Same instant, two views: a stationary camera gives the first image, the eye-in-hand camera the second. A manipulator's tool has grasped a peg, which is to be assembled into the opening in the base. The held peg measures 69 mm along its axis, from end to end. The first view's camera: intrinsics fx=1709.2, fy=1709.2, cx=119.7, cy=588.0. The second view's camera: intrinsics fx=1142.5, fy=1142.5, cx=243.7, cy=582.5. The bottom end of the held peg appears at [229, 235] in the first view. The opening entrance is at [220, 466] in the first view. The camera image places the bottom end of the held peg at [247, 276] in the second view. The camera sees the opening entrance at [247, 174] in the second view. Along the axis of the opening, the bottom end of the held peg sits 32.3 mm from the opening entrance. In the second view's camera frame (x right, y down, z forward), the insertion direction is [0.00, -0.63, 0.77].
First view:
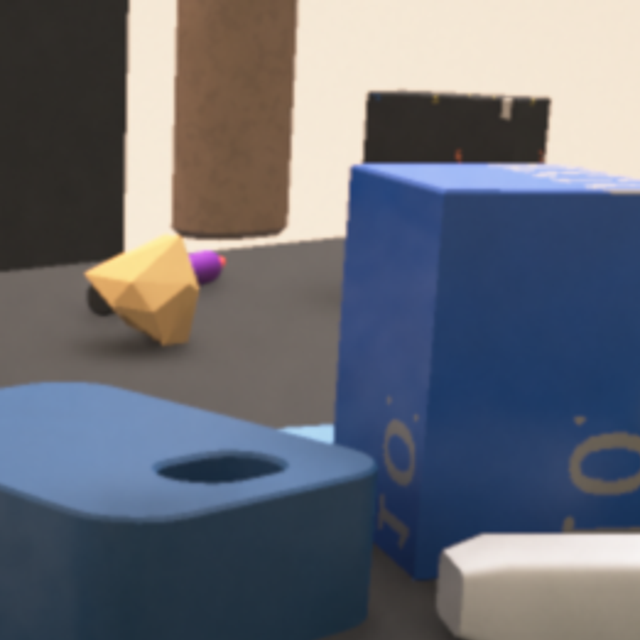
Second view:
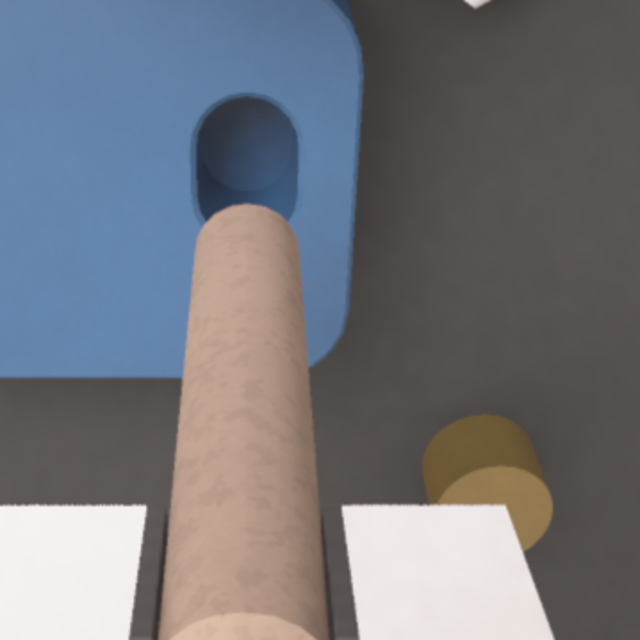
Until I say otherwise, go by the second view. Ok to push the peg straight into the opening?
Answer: Yes. It's lined up and straight, so guide it straight in.
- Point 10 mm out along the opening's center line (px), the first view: [223, 396]
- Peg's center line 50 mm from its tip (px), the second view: [244, 545]
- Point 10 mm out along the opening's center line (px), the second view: [247, 202]
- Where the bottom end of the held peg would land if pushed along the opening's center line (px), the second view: [246, 174]
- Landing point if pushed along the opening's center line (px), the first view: [220, 466]
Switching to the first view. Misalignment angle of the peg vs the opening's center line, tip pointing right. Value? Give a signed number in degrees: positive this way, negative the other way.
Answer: 0
